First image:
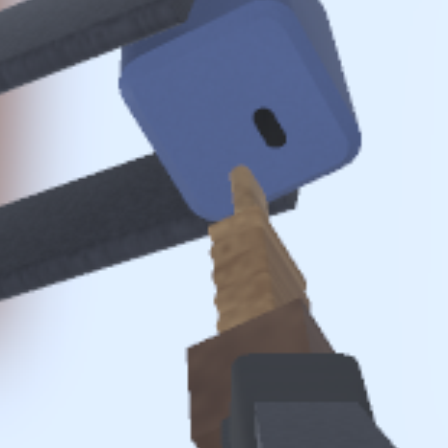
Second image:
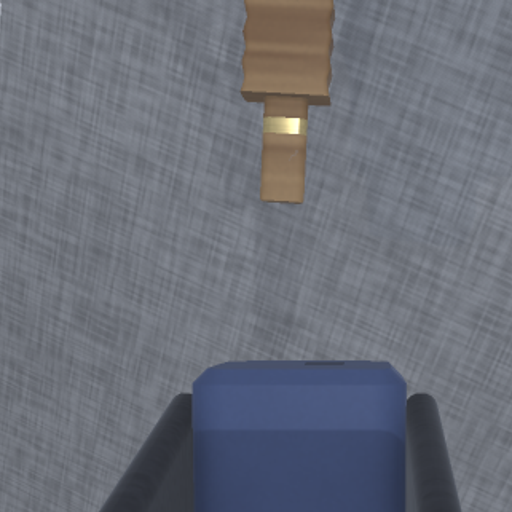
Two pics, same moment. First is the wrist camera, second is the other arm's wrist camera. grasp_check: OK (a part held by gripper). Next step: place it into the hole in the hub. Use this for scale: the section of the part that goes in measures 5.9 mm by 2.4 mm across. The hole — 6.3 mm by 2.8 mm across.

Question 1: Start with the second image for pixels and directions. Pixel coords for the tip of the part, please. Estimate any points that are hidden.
(281, 202)
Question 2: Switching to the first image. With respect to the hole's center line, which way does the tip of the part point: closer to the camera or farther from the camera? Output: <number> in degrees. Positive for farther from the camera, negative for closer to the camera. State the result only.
-3
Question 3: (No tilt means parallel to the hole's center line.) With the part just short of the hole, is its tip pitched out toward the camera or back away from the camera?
Out toward the camera
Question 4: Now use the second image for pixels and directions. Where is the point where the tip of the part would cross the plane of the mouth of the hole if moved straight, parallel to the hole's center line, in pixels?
(282, 364)
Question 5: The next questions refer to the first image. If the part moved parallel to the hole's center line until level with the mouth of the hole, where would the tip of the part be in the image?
(238, 99)
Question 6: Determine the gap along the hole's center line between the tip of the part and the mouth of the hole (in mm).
21.7 mm
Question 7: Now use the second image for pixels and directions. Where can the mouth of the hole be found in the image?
(324, 363)
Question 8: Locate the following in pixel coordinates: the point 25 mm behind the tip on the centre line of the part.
(290, 9)
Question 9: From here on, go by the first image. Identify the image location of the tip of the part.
(247, 185)
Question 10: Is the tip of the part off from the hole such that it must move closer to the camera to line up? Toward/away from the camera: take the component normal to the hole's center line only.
no
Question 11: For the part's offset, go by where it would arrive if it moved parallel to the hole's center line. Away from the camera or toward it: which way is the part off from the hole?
toward
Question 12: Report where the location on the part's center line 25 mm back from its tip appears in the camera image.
(267, 329)
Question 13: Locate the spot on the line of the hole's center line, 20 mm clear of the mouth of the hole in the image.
(281, 209)
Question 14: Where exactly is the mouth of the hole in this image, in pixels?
(269, 128)
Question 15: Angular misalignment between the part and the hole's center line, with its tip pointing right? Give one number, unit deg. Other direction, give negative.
-1
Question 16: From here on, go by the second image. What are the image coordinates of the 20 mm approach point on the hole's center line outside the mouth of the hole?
(324, 215)
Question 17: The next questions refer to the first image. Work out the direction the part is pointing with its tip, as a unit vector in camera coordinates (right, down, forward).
[0.00, -0.39, 0.92]
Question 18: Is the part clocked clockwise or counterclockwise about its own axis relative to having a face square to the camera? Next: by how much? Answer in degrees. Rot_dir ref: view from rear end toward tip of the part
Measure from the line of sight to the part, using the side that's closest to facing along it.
counterclockwise, 21 degrees
